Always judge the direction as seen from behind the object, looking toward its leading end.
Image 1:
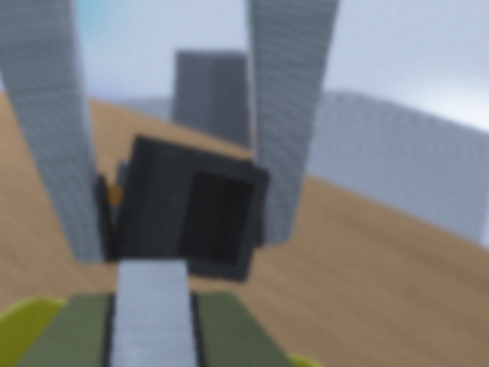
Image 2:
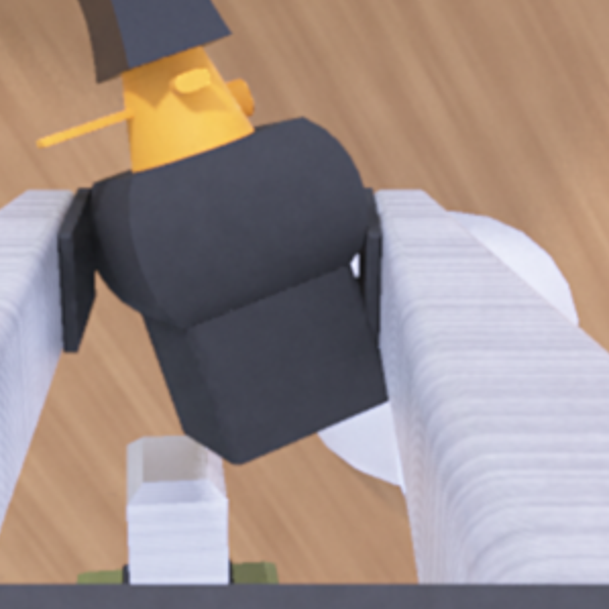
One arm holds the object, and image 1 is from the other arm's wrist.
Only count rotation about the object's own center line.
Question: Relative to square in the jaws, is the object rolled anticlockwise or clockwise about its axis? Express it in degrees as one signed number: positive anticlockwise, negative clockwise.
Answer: 19
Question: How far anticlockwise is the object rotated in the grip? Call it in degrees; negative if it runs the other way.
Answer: 19
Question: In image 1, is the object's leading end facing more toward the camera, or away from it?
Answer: toward
